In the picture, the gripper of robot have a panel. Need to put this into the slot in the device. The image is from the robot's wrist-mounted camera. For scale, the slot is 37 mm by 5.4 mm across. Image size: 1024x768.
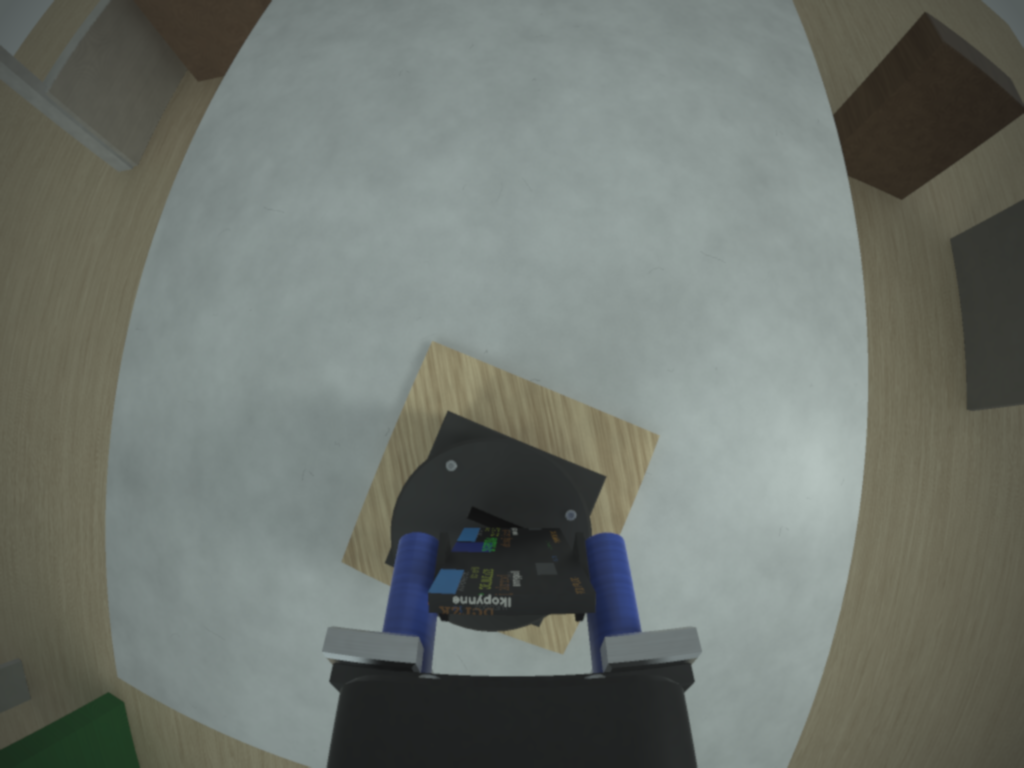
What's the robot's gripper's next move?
Turn the panel 23° clockwise, as seen from its rear end. Then guide it straight in.
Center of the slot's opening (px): [511, 530]
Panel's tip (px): [512, 534]
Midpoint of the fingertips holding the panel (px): [511, 550]
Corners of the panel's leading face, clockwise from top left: [464, 527], [559, 527], [559, 539], [464, 539]
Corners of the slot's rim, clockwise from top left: [471, 506], [556, 540], [551, 552], [466, 518]
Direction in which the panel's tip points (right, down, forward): [0.00, 0.13, 0.99]
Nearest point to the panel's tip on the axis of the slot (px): [511, 534]
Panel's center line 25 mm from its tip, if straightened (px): [512, 549]
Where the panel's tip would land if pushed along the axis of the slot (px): [512, 529]
